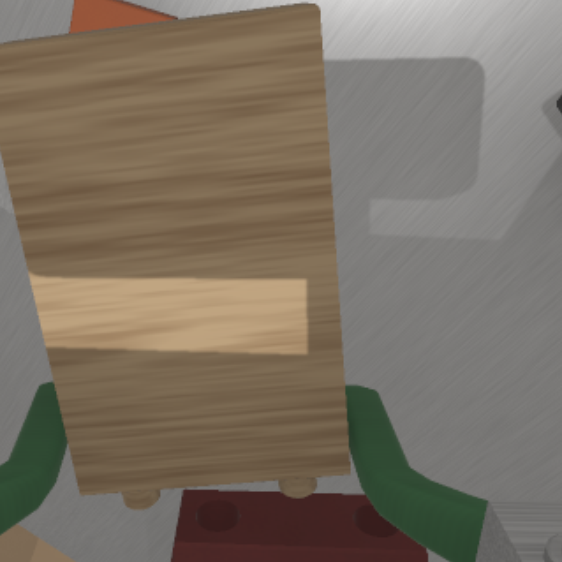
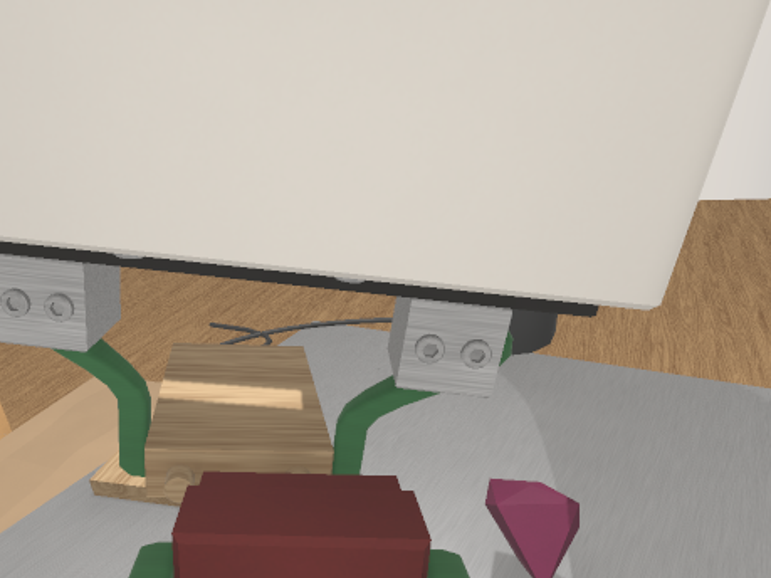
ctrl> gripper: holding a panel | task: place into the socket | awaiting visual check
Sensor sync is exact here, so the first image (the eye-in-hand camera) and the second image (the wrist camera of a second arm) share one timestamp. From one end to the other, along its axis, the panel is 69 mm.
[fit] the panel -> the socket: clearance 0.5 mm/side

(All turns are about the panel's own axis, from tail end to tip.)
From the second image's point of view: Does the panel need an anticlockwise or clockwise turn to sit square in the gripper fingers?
Clockwise

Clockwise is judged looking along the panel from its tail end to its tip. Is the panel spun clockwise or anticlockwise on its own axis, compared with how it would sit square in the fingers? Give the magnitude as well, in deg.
Clockwise, 2°

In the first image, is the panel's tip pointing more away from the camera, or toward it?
Away

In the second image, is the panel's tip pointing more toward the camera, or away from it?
Toward
